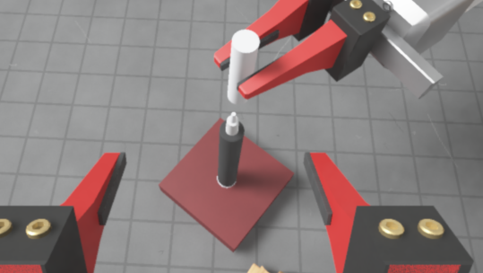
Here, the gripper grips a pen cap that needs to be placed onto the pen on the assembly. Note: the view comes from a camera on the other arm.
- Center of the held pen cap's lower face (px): [238, 95]
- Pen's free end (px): [233, 114]
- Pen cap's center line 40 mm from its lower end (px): [244, 48]
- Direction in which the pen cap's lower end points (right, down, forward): [-0.01, 0.39, 0.92]
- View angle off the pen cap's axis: 28 degrees
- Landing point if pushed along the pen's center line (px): [236, 111]
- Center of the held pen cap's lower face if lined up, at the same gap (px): [235, 97]
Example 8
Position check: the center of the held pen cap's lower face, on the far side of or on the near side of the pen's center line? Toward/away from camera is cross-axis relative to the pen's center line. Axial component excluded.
Far side
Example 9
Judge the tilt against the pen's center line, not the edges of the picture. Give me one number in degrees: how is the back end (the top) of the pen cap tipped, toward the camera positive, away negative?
+2°
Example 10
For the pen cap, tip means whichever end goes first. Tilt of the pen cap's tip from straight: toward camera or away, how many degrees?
Away, 2°
